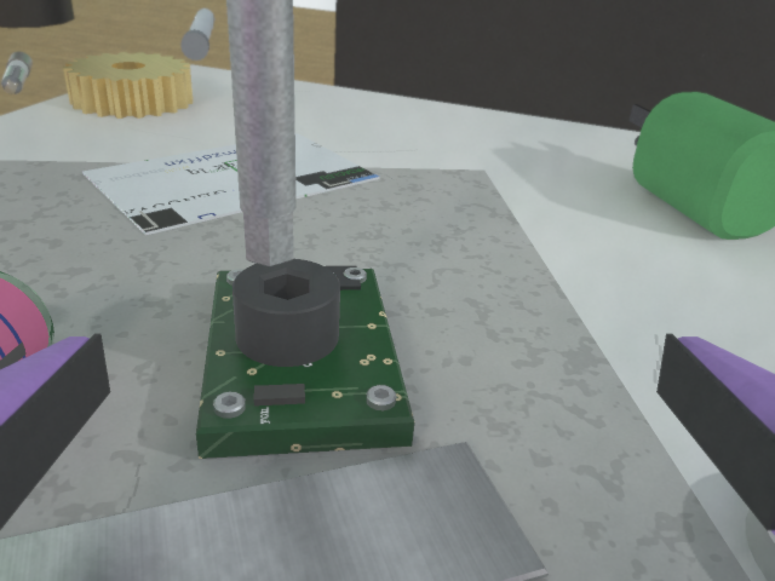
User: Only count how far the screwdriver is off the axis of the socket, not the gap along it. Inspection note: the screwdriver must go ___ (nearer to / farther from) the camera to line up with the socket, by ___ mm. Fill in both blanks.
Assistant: Farther from, 6 mm

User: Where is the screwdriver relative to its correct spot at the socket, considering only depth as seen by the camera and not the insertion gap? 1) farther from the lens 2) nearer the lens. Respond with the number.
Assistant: 2

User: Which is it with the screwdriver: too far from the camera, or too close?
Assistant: Too close to the camera, 6 mm.

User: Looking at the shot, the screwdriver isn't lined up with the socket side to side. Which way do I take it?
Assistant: Right

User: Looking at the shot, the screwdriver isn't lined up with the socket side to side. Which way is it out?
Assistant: Left

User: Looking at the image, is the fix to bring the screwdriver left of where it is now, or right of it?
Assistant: The fix is to bring it right.
